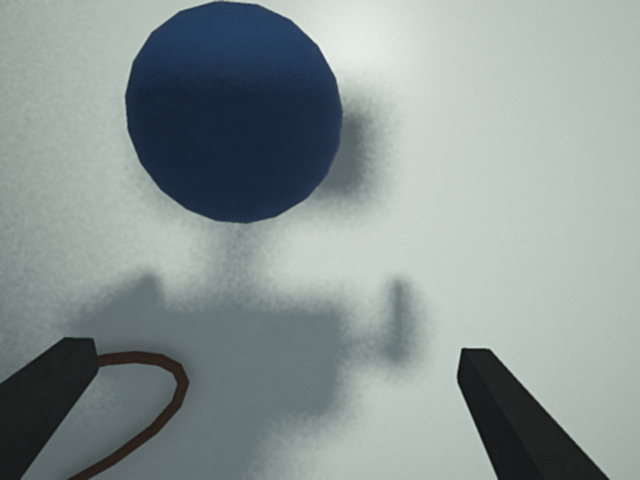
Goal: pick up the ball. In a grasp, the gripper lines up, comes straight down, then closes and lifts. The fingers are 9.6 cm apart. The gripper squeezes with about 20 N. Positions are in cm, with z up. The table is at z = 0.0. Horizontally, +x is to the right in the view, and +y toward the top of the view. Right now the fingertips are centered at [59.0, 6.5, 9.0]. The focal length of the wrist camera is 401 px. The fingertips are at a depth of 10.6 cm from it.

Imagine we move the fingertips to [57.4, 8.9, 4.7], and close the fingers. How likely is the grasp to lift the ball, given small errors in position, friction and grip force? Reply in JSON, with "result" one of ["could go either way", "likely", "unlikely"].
{"result": "unlikely"}
